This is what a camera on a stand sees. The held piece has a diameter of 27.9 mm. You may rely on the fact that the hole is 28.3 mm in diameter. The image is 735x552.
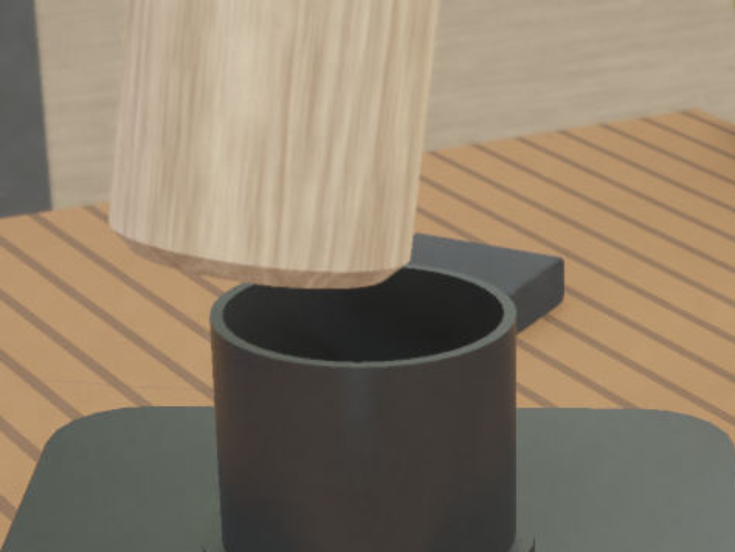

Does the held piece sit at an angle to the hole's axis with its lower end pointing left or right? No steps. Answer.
left
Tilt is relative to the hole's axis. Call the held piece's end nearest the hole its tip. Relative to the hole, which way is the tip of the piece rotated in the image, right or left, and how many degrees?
Left, 8 degrees
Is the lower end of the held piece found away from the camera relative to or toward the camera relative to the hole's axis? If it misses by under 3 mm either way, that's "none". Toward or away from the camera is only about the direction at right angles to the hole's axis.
toward
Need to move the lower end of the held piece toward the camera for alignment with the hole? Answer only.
no
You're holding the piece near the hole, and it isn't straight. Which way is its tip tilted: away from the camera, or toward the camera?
toward
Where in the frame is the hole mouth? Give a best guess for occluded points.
(364, 311)
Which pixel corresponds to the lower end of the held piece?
(259, 260)
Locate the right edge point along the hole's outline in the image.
(503, 309)
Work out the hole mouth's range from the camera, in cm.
25.3 cm
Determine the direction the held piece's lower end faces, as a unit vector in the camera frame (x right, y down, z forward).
[-0.15, 0.95, 0.27]
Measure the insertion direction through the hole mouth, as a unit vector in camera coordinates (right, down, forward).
[-0.04, 0.90, 0.44]
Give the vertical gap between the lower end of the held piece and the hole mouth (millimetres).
10
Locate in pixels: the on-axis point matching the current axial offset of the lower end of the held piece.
(361, 214)
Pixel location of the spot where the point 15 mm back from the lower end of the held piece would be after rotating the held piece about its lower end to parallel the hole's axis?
(252, 104)
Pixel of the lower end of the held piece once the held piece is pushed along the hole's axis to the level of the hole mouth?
(264, 361)
